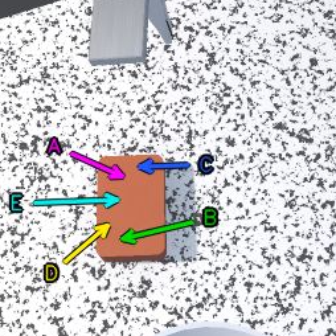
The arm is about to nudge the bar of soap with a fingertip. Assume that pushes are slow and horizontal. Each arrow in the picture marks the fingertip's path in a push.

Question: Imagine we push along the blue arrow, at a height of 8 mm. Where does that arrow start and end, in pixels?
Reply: From [187, 165] to [140, 166]

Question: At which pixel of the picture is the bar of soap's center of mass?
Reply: [132, 208]

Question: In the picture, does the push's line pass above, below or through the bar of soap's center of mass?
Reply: Above it

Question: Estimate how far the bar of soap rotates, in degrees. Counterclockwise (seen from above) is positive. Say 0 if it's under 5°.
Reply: 22
